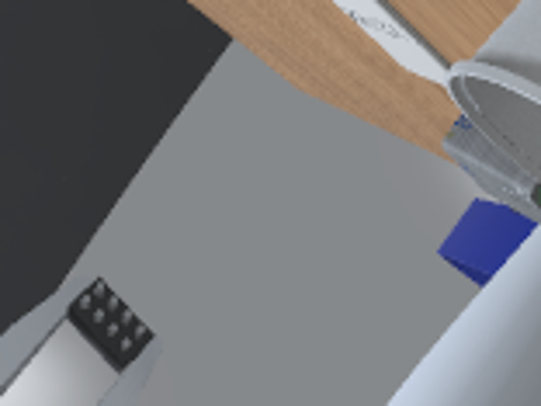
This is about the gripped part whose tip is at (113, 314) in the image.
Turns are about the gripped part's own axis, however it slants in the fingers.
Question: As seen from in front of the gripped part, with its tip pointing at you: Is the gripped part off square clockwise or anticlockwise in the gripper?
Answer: clockwise
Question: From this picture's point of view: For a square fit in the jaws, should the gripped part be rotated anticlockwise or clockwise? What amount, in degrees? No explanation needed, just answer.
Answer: anticlockwise, 7°
